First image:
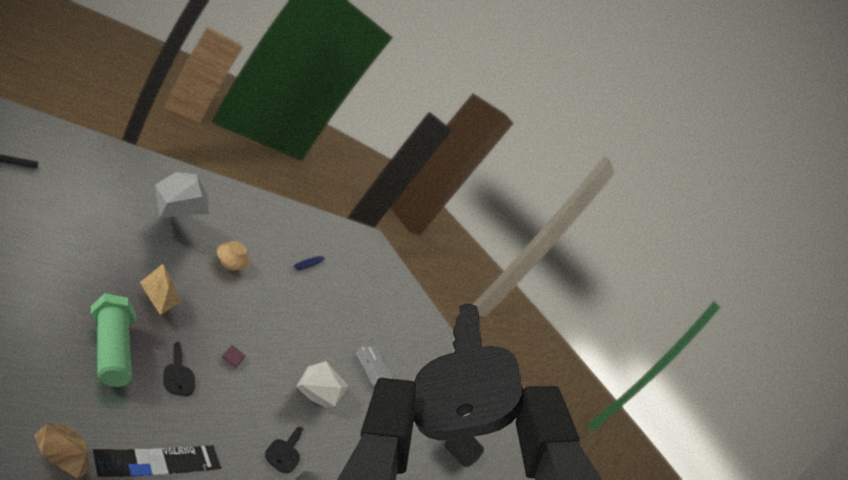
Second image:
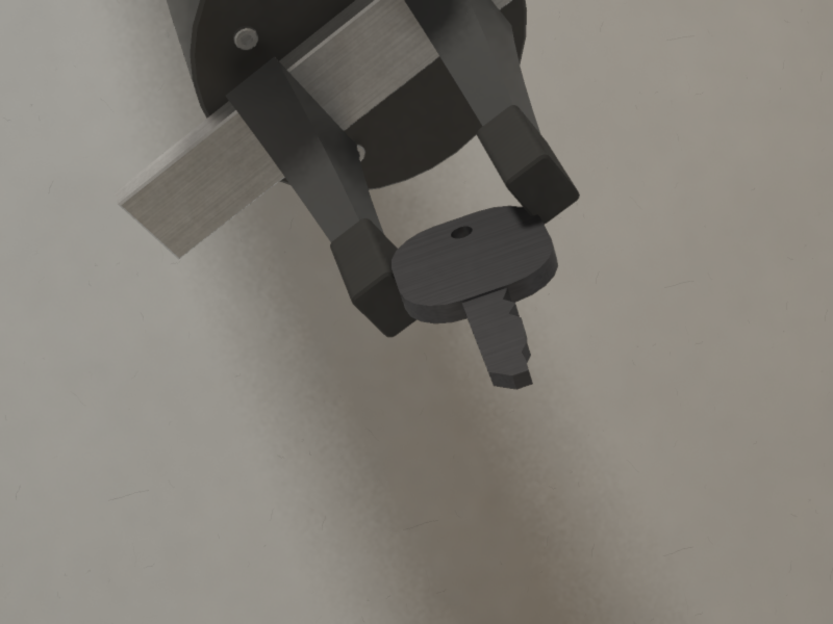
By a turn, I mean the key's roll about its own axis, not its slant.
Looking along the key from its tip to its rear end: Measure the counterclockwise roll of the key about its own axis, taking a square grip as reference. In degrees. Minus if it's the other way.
-20
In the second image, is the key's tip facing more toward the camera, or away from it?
Toward
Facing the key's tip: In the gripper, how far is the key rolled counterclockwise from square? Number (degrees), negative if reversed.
-20
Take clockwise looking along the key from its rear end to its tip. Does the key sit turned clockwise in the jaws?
No
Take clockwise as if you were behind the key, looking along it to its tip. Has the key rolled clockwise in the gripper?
No
